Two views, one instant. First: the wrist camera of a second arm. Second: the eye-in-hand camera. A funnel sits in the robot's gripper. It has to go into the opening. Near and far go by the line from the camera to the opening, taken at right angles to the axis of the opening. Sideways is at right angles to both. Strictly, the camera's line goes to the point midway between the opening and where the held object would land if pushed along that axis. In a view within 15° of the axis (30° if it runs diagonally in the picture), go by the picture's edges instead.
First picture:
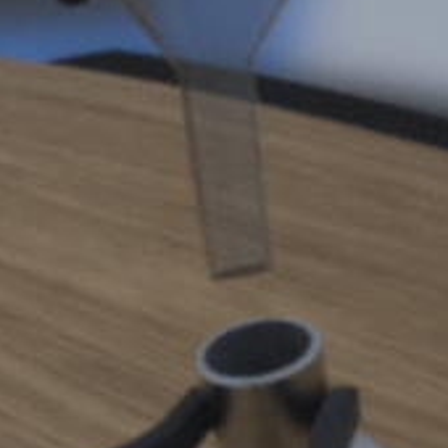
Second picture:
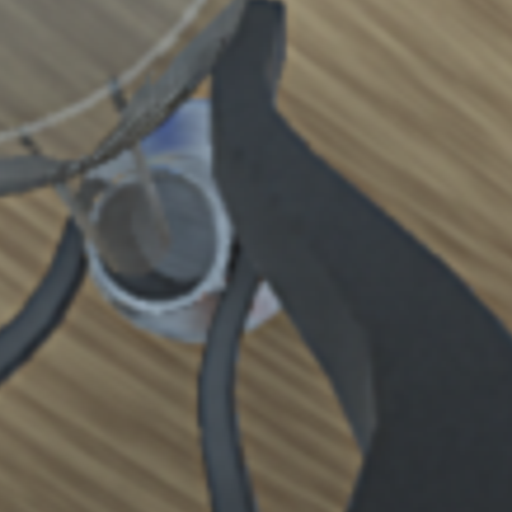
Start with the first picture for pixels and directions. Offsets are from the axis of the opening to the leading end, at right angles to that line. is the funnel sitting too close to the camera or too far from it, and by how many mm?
too far from the camera, 1.5 mm

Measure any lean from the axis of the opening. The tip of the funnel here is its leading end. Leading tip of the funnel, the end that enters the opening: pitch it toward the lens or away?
Away
